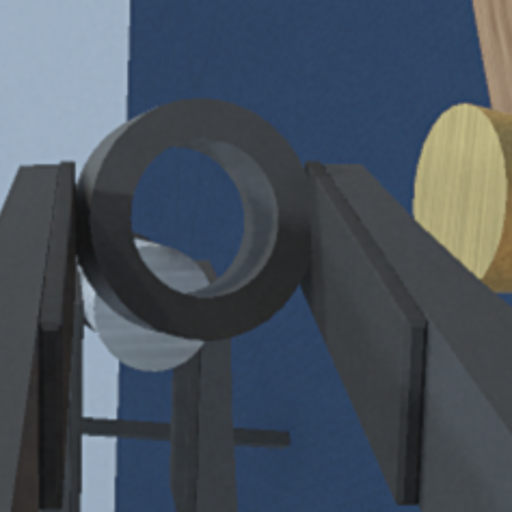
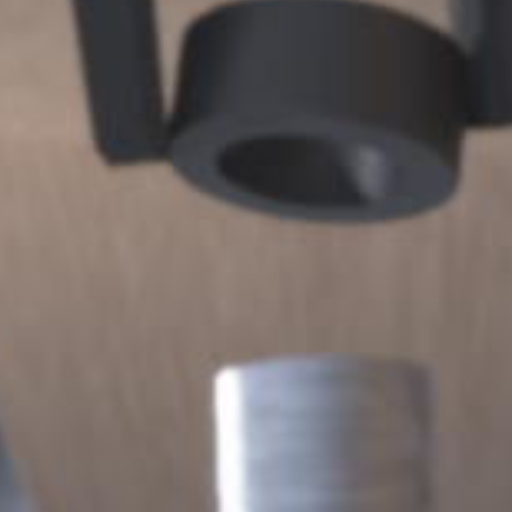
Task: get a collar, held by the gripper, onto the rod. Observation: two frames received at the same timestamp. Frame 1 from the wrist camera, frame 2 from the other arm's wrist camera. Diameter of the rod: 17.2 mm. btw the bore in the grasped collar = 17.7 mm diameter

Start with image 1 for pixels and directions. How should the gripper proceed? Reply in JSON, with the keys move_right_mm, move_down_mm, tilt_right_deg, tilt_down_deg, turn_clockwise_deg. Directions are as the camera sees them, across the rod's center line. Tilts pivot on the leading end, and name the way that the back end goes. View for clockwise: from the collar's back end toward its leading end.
{"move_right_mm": -0.1, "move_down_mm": 12.5, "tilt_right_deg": -8, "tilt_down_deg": 2, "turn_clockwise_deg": 0}
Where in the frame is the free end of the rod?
[153, 307]
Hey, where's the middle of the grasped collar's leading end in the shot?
[177, 219]
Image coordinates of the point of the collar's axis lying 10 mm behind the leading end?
[203, 216]
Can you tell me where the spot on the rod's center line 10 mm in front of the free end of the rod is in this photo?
[163, 314]
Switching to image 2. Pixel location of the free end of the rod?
[325, 378]
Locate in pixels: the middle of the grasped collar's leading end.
[311, 173]
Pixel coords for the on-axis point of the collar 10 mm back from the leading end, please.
[323, 73]
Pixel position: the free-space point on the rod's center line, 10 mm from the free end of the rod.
[321, 260]
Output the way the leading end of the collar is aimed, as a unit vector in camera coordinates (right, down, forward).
[-0.12, 0.96, -0.24]
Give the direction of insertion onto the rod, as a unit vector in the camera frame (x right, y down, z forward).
[0.02, 0.98, -0.20]
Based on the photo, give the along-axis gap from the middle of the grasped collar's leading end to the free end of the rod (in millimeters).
21.8 mm
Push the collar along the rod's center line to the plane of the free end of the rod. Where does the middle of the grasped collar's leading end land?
[319, 407]
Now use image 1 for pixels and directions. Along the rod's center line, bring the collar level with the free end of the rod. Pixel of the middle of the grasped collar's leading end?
[154, 217]
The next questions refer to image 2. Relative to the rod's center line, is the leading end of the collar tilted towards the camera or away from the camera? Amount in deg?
towards, 3°
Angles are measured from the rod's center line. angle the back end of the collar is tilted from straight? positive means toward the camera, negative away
-3°
